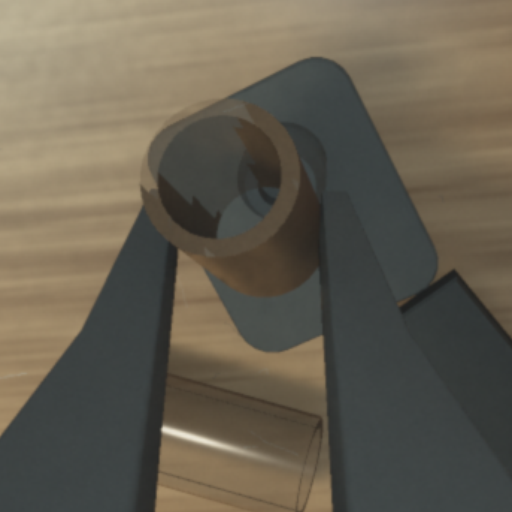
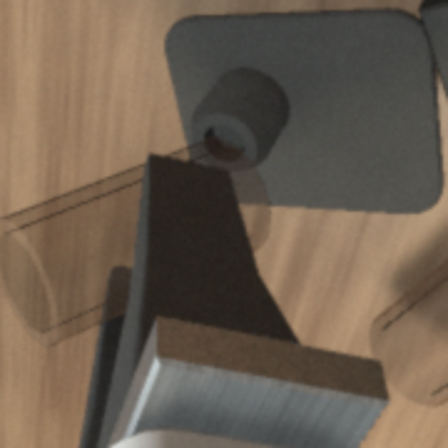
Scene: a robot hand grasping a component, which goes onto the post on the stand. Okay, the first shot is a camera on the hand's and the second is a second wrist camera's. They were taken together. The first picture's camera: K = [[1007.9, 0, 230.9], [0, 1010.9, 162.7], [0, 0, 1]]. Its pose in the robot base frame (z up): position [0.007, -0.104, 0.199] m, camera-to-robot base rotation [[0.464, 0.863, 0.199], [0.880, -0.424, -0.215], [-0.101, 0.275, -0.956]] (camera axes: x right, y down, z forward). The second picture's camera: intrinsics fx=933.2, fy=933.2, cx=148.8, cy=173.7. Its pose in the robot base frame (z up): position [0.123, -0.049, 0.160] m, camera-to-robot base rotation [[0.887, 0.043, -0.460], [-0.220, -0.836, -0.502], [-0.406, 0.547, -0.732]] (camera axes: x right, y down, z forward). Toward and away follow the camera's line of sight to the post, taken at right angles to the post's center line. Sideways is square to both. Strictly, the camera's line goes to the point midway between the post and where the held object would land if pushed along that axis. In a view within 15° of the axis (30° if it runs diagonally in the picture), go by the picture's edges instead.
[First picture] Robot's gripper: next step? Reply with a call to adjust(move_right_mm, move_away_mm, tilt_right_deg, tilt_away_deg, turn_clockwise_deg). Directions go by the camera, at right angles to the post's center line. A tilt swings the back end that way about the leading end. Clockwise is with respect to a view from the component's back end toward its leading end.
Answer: adjust(1.1, -6.4, 10, 29, 0)
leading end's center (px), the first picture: (265, 234)
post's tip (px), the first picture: (280, 185)
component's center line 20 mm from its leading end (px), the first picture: (247, 211)
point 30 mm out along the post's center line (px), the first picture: (270, 241)
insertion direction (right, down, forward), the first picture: [0.10, -0.27, 0.96]
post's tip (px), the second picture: (224, 143)
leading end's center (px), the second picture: (231, 194)
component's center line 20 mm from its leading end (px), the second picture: (143, 231)
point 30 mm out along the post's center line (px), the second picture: (163, 235)
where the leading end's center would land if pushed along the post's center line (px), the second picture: (249, 164)
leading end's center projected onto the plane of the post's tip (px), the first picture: (268, 216)
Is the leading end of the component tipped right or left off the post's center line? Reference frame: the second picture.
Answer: right
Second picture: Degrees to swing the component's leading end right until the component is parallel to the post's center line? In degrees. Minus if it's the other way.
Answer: -29
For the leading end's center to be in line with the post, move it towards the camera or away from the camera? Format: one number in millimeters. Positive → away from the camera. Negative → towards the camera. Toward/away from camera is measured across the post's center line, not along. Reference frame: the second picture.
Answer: -1.2
